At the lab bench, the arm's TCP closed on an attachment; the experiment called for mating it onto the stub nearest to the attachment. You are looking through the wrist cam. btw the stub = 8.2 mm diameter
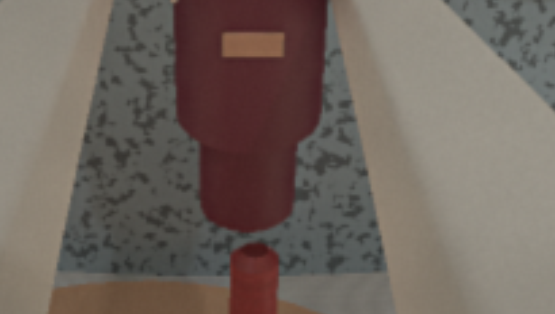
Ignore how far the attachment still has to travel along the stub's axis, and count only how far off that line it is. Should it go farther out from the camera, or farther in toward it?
Farther in toward the camera, 1.3 mm.
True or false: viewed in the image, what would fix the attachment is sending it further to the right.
True
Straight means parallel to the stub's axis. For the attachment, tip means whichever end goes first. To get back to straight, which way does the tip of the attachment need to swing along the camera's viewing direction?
Toward the camera
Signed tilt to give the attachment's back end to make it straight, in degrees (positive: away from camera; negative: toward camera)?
+6°
